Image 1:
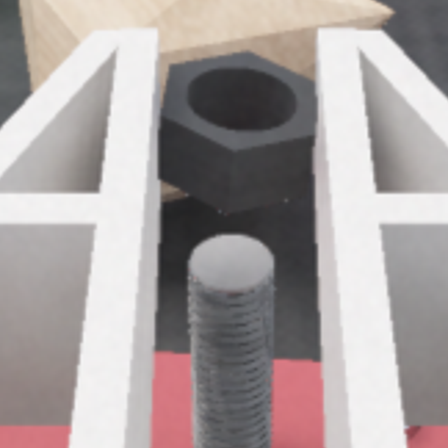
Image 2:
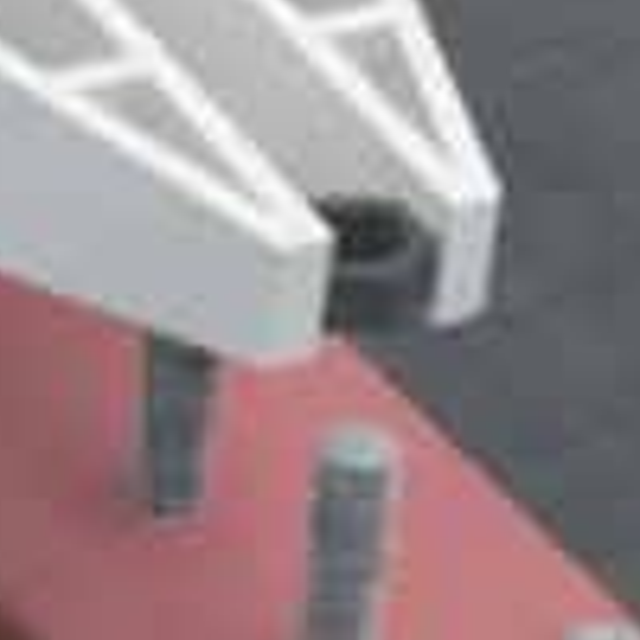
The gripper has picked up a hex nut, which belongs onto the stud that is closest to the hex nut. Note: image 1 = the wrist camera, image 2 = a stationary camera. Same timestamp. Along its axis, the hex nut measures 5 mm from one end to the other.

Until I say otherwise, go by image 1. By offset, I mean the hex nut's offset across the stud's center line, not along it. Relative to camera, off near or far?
Near
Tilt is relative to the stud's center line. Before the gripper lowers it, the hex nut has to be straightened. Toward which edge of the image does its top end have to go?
Left
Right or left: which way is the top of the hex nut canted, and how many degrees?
Right, 6 degrees
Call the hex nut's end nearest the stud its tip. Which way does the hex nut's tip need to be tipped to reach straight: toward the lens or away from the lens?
Away from the lens, by 3°.
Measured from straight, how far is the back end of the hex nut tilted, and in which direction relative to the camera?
3°, away from the camera
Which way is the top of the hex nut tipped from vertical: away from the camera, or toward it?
away
